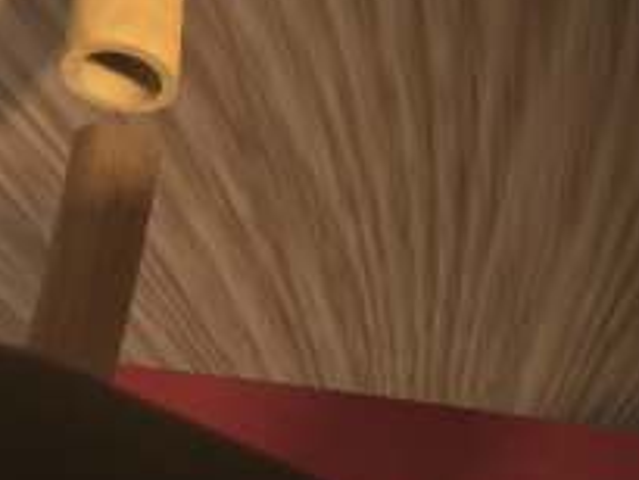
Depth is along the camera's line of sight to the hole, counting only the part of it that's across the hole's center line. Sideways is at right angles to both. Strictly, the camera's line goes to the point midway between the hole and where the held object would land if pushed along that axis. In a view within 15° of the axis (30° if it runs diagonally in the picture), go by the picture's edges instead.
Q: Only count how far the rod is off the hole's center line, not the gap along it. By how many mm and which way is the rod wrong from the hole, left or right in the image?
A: 1.1 mm right
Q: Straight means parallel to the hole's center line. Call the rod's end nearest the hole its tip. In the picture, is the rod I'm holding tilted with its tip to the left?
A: No
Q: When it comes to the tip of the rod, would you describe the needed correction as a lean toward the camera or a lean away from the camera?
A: Away
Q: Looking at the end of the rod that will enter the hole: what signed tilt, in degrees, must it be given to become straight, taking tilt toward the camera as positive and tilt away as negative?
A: -3°
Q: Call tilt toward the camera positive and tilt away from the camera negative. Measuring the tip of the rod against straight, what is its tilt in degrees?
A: +3°
